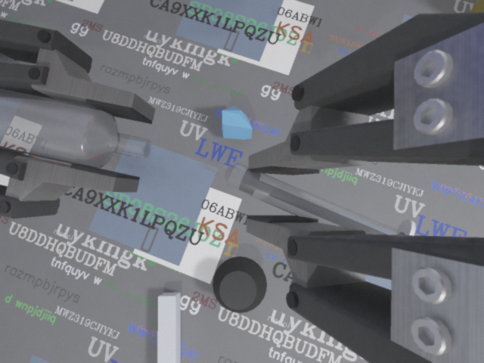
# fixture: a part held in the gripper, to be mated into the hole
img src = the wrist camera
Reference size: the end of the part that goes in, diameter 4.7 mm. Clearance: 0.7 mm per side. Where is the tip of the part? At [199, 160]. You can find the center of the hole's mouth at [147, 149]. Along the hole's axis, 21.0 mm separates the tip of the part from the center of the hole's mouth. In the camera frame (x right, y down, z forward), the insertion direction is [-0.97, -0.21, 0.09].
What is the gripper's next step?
Swing the part's tail end 11.0° up in the image, pivoting on its tip. Shift the part 6.0 mm towards the camera. Then guide it straight in.
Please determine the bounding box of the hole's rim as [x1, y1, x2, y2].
[144, 142, 150, 156]
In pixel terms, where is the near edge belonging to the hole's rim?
[144, 148]
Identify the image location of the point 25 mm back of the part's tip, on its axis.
[253, 183]
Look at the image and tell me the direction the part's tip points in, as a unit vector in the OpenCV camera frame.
[-0.91, -0.39, 0.11]
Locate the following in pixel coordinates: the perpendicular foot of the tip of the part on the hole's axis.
[196, 159]
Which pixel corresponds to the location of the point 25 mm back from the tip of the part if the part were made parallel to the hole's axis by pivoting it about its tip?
[256, 172]
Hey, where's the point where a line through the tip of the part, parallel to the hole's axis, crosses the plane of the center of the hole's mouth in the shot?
[152, 150]
